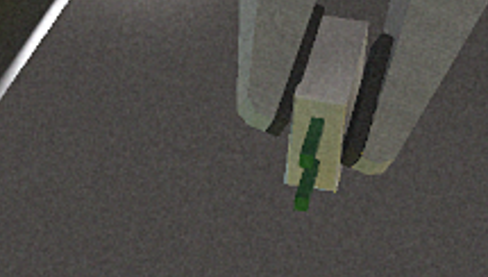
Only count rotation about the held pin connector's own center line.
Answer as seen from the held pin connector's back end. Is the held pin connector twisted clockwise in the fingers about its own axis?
Yes
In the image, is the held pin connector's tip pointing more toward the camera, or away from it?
Toward
